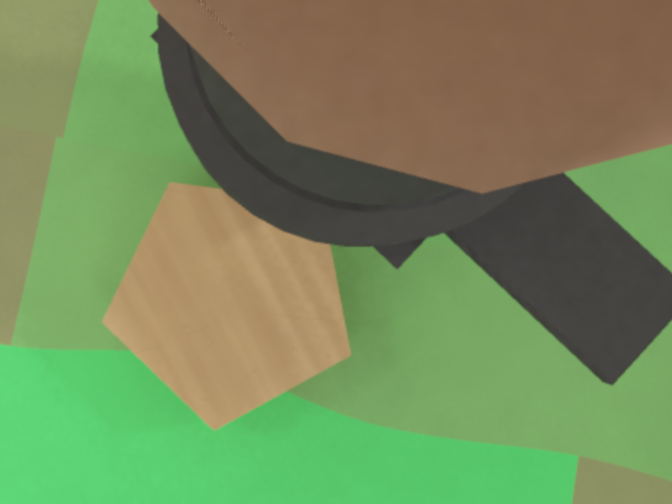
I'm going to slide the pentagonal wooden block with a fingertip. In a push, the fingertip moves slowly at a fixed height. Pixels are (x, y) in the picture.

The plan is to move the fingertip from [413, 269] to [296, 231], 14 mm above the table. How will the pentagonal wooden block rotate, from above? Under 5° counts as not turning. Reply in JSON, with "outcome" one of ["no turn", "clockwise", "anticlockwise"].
{"outcome": "anticlockwise"}
